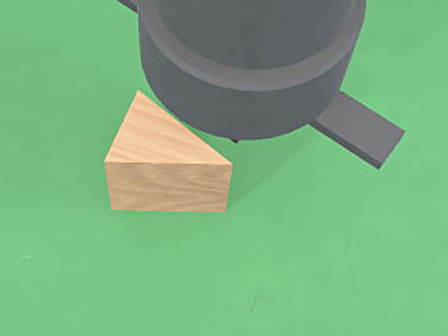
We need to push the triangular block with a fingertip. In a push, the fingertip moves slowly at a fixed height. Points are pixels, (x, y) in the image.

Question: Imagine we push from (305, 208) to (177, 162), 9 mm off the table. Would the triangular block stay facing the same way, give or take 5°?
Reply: Yes
